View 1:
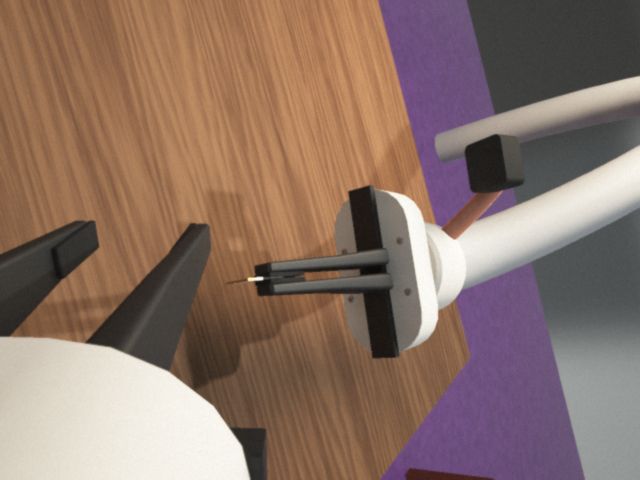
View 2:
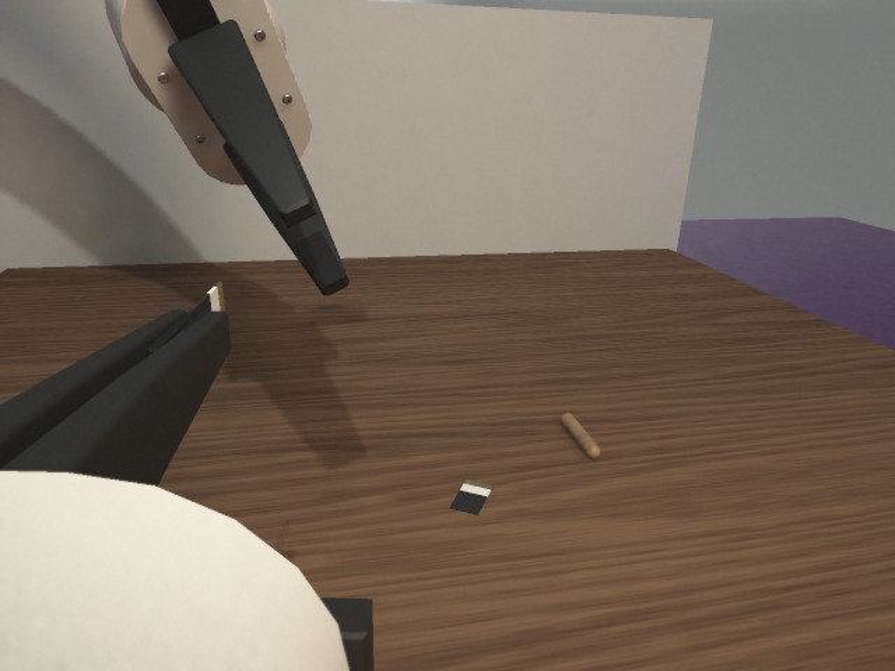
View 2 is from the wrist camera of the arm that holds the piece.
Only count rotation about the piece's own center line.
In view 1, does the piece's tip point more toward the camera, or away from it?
toward
